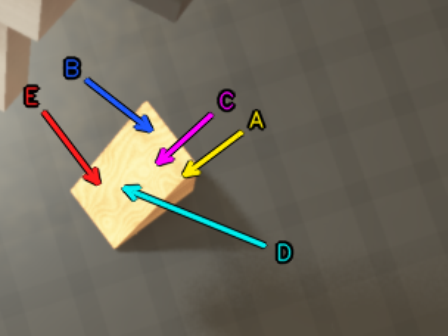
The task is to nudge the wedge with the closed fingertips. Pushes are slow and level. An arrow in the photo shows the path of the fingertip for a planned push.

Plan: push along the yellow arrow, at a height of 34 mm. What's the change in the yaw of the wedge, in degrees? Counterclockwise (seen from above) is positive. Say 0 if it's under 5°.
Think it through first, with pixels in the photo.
The push goes from (240, 132) to (185, 174).
In the photo, it goes mostly left.
The center of mass is at (142, 174). Projected to the push's height, it's at (141, 164).
The push's line passes below the center of mass.
Pushing left, below the center of mass, turns it clockwise.
Answer: -17
